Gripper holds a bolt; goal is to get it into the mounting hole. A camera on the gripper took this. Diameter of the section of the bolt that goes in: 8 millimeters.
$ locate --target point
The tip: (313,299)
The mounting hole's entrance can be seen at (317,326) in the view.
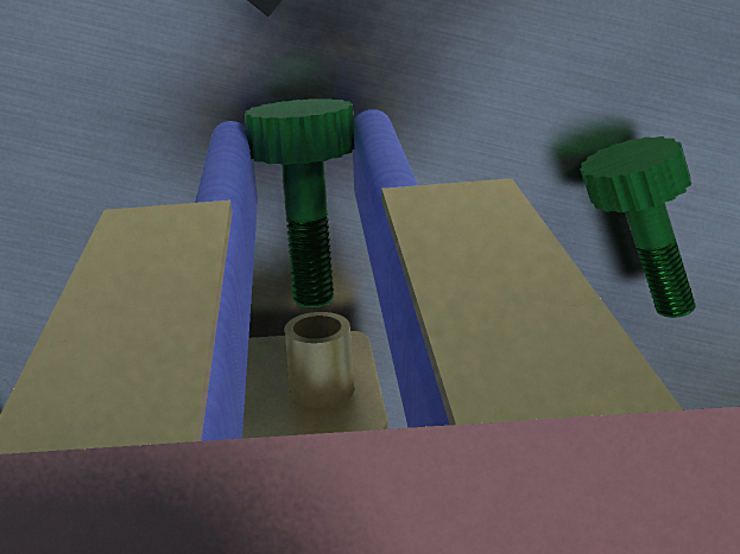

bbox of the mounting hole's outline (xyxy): [293, 315, 341, 338]
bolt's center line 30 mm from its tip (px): (301,146)
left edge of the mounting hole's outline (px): (293,328)
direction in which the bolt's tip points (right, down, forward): [0.09, 0.96, 0.25]
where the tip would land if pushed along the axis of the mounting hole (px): (315,321)
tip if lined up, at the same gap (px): (315,304)

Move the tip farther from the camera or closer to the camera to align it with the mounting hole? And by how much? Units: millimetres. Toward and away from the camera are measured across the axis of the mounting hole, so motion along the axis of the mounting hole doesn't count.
closer, 2 mm

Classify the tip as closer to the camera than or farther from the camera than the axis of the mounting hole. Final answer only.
farther

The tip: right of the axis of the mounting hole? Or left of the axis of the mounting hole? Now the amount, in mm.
0 mm
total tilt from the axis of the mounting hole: 0°
